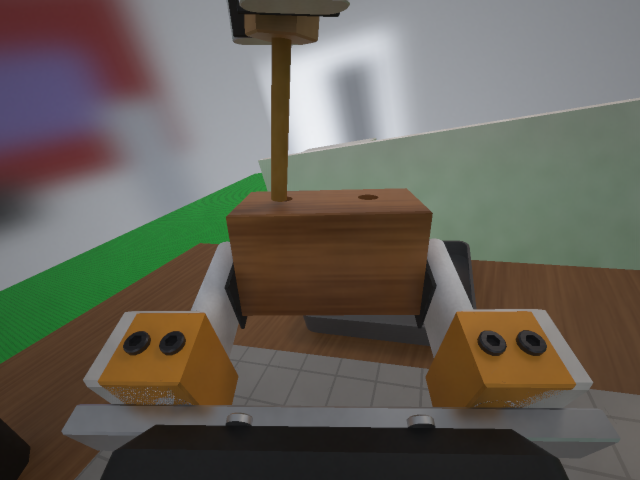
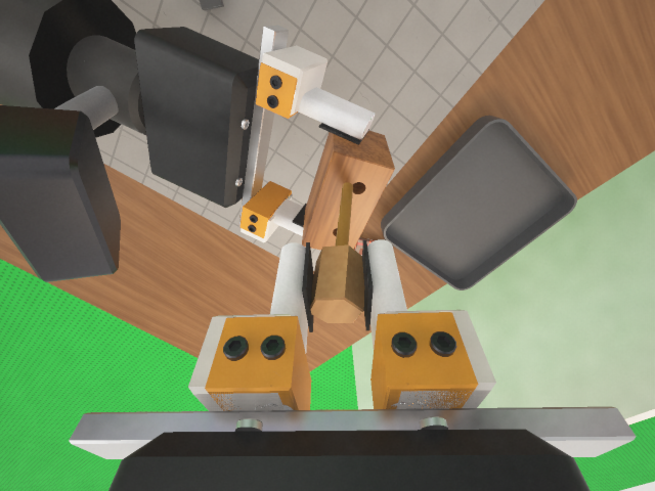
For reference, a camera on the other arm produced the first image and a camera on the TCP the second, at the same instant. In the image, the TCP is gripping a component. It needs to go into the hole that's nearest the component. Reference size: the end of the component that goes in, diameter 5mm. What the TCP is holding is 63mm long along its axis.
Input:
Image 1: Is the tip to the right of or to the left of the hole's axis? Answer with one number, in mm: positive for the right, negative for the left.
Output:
-1

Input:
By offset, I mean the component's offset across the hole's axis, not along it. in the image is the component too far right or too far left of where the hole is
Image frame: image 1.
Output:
too far left

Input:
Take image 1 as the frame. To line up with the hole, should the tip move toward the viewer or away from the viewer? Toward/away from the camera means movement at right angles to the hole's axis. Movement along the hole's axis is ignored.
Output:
Away

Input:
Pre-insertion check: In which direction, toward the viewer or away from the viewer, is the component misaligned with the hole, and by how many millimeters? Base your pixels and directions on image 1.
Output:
Toward the viewer, 5 mm

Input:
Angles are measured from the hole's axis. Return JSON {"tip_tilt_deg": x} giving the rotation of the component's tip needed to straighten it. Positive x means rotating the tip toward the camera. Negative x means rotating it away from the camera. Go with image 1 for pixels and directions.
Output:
{"tip_tilt_deg": 5}

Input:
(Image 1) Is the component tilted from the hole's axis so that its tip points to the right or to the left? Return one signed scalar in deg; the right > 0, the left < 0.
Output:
-6

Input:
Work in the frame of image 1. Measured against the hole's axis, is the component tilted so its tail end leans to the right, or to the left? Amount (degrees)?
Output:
Right, 6°
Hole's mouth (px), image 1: (282, 199)
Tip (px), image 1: (278, 199)
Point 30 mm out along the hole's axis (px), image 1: (274, 99)
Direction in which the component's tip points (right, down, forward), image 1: [-0.08, 0.88, 0.46]
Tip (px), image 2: (347, 186)
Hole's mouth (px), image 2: (358, 188)
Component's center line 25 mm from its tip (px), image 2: (343, 225)
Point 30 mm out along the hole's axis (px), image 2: (363, 231)
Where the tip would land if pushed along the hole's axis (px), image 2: (347, 185)
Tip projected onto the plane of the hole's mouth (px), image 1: (279, 203)

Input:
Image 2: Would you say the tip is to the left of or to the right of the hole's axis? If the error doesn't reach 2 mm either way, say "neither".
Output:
Left

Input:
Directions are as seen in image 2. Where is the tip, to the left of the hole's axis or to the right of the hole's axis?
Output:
Left

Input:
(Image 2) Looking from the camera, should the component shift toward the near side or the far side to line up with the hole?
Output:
Far side

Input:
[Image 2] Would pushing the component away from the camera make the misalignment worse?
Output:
No
